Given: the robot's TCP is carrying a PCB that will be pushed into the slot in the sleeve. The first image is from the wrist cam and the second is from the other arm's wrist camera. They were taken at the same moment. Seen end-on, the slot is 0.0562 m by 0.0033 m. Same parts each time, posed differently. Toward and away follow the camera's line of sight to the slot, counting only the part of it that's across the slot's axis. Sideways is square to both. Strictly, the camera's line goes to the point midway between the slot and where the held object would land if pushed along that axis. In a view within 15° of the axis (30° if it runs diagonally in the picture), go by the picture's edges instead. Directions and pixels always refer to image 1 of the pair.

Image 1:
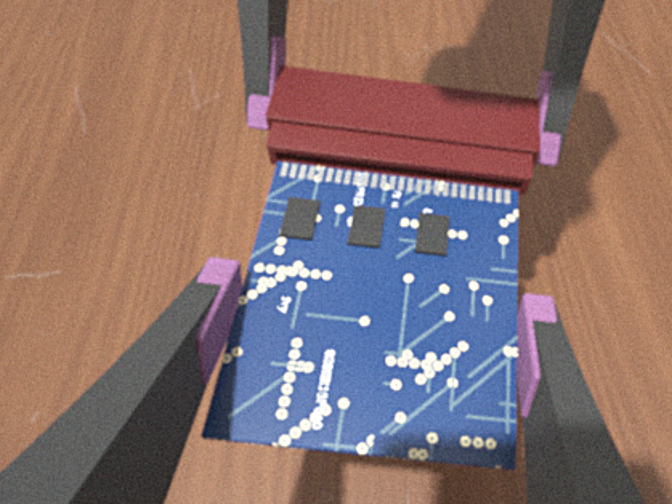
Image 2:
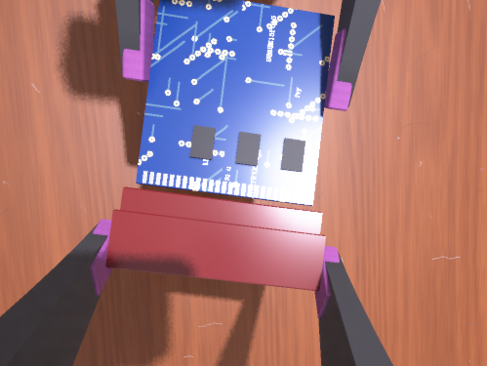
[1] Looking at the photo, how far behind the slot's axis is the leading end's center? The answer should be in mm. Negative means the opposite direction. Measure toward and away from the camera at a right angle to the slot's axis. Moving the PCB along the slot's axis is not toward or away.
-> 0.0
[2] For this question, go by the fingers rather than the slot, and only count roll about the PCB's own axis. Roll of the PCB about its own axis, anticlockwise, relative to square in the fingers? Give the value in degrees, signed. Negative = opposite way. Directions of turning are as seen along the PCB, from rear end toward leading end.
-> 0.0
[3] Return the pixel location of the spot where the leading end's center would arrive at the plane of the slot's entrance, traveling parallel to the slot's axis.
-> [399, 171]

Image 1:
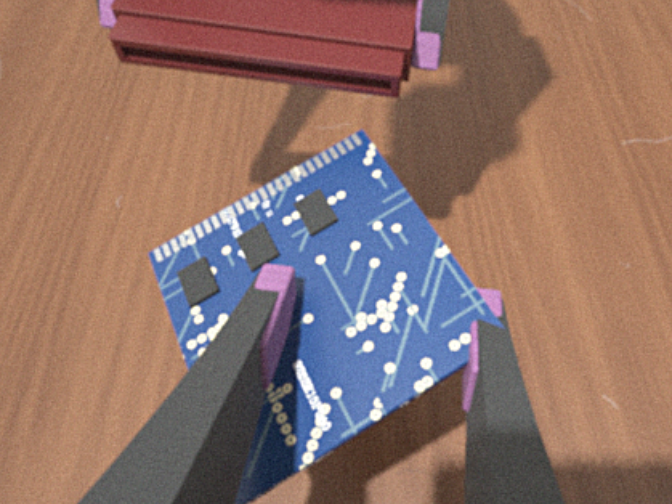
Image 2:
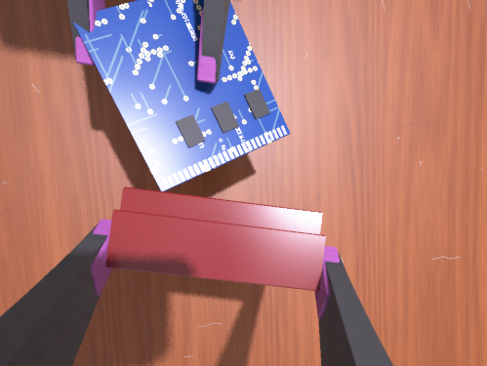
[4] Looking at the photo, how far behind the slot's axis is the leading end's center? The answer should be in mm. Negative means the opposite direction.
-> 18.9
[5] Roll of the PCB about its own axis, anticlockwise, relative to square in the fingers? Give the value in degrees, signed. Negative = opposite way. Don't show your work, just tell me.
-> 20.3
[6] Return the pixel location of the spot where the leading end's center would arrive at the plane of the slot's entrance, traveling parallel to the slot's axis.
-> [274, 135]
